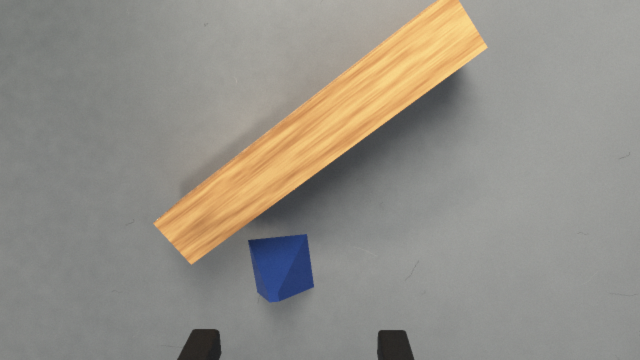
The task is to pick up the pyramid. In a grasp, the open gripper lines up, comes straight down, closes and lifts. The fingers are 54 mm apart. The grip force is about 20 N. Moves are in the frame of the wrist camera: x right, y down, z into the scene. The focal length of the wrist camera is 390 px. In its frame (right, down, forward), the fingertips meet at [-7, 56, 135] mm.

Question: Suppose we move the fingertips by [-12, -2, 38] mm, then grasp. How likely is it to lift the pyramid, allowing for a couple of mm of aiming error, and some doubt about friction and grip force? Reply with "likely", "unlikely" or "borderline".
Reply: unlikely

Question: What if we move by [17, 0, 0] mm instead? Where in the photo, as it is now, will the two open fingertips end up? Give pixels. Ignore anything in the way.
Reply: [271, 341] and [427, 341]

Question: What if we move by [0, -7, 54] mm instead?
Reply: [249, 281] and [360, 281]

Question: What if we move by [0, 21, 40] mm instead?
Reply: [243, 351] and [363, 351]

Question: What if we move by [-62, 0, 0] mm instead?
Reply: [43, 340] and [197, 341]
